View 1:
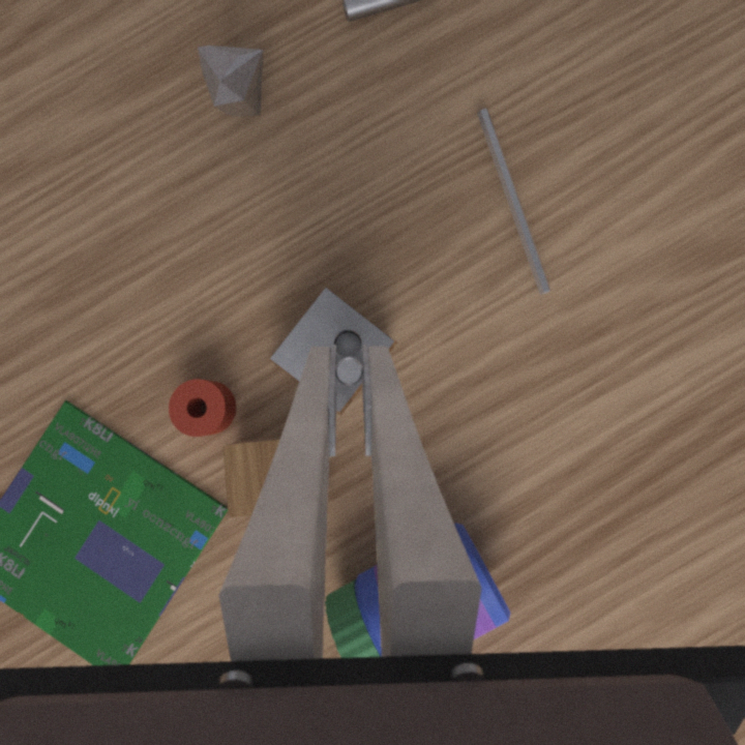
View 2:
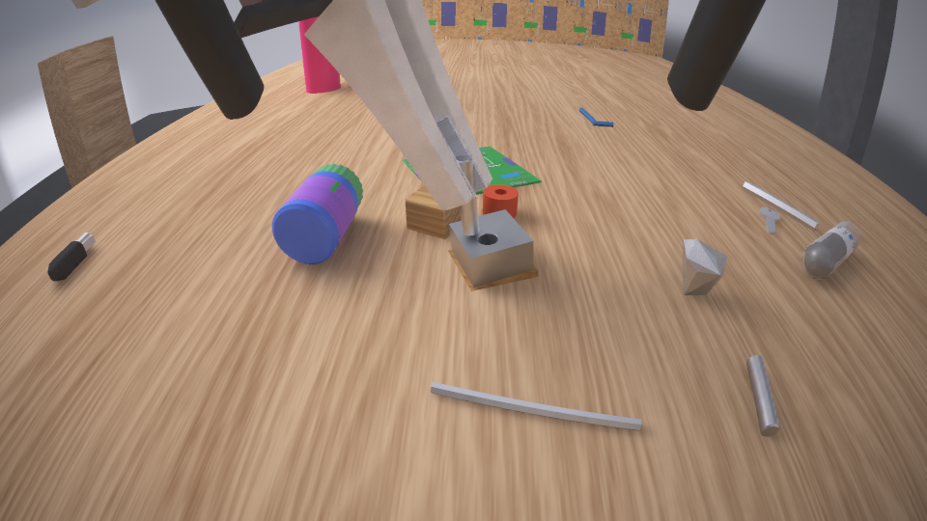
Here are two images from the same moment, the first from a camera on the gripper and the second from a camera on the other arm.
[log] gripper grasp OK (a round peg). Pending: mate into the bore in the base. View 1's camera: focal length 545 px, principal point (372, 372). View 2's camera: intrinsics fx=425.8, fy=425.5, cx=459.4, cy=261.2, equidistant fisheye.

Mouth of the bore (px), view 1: (348, 343)
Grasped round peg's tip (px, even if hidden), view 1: (350, 367)
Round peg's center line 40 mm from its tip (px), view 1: (349, 371)
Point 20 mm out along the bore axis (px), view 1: (347, 340)
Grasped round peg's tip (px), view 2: (471, 232)
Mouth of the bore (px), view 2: (487, 238)
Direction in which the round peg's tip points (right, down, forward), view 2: [0.11, 0.81, 0.57]
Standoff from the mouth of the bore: 2.0 mm
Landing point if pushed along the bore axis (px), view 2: (471, 235)
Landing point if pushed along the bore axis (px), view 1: (350, 367)

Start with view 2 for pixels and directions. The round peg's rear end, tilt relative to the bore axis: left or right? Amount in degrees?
Left, 1 deg

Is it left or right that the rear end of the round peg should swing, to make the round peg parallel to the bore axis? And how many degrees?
Right, 1 deg

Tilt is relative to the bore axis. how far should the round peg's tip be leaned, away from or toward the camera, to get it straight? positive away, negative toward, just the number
+2°

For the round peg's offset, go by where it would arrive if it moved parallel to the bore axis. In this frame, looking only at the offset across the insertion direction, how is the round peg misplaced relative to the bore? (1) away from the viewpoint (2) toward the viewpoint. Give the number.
1

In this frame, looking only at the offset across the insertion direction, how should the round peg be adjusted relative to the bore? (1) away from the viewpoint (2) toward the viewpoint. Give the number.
2
